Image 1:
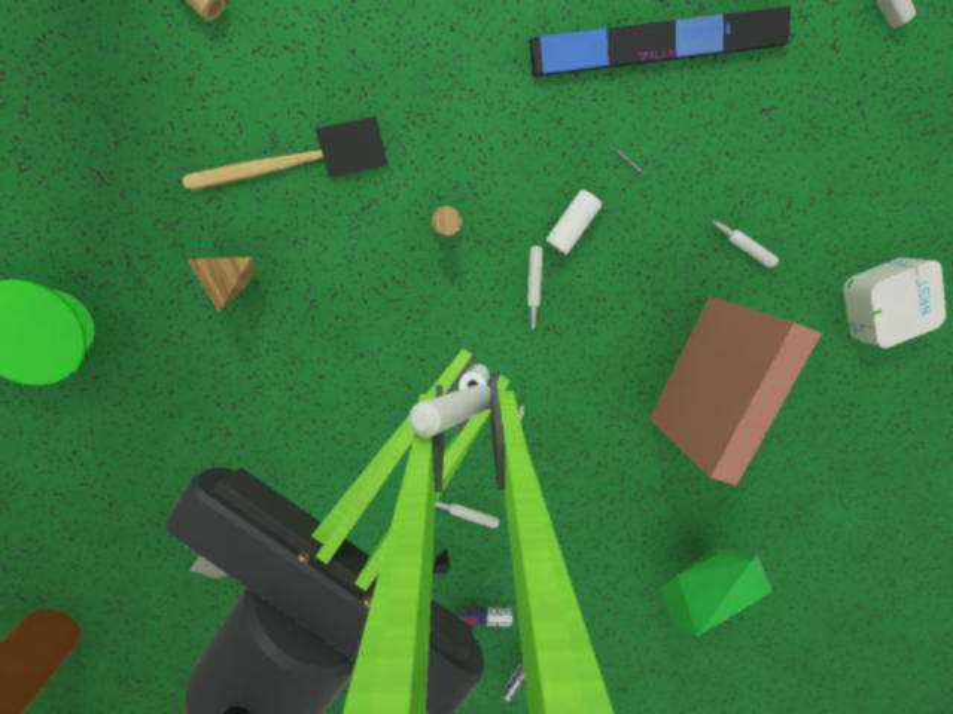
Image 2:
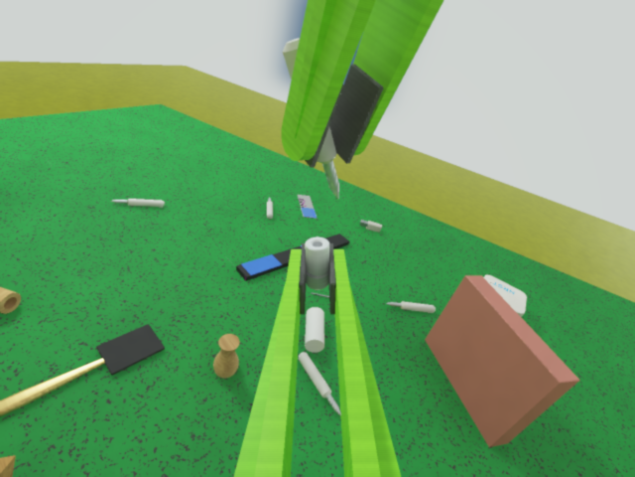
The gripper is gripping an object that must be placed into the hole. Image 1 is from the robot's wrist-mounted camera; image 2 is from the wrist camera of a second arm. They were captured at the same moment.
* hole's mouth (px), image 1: x=472, y=386
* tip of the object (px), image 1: x=501, y=390
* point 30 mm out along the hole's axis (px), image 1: x=463, y=403
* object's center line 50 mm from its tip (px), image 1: x=441, y=413
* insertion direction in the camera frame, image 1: [0.10, -0.14, 0.99]
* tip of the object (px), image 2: x=338, y=198
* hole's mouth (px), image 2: x=317, y=243
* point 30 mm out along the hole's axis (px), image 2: x=317, y=178
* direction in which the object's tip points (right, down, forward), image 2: [0.27, 0.76, 0.60]
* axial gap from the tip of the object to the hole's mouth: 17.2 mm
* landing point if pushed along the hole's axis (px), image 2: x=336, y=232
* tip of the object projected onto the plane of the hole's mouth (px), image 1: x=503, y=381
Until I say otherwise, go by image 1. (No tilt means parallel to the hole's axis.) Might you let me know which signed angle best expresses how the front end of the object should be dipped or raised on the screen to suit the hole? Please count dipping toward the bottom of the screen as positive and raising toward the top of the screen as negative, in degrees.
-4°
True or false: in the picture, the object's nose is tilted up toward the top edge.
False
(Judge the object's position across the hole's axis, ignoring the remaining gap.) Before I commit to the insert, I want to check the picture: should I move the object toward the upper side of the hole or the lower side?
Move it toward the lower side in the picture.
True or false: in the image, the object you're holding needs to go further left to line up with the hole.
True
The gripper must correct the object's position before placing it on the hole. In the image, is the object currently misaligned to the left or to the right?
To the right
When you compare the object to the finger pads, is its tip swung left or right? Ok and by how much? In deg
right, 23 degrees
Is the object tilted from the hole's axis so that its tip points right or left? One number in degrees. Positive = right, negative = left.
16
